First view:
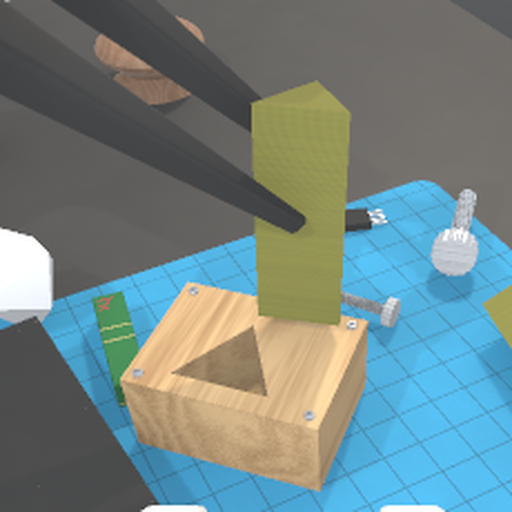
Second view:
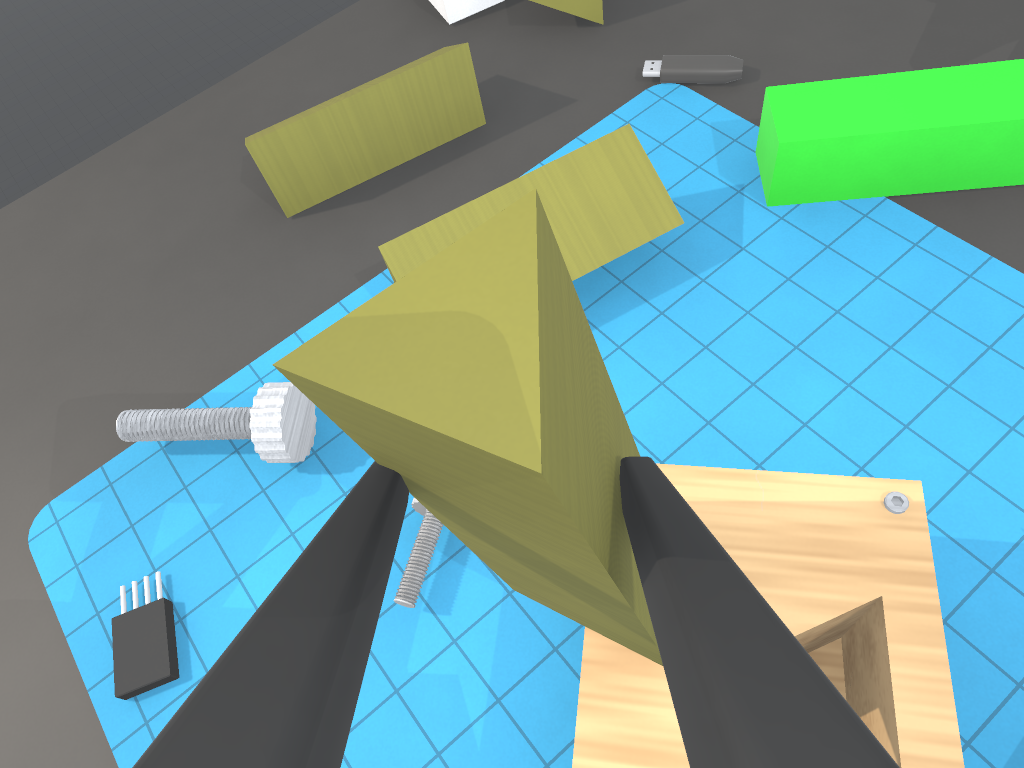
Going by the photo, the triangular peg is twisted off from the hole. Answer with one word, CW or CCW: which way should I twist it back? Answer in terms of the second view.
CW
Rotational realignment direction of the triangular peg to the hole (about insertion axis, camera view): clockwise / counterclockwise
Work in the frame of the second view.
clockwise
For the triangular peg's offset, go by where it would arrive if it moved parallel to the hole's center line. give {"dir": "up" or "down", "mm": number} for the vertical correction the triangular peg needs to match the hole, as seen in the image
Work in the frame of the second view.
{"dir": "down", "mm": 24}
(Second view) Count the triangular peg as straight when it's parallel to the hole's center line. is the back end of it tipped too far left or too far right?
left
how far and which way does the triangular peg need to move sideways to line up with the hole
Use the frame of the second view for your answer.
35 mm right
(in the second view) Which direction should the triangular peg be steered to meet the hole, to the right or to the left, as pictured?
It should be steered to the right.
